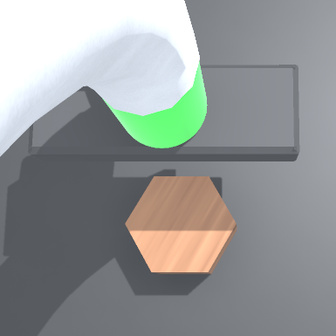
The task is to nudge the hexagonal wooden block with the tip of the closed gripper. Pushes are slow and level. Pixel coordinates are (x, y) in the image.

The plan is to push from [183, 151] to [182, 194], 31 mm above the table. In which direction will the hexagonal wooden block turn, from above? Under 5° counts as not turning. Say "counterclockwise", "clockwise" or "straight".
straight
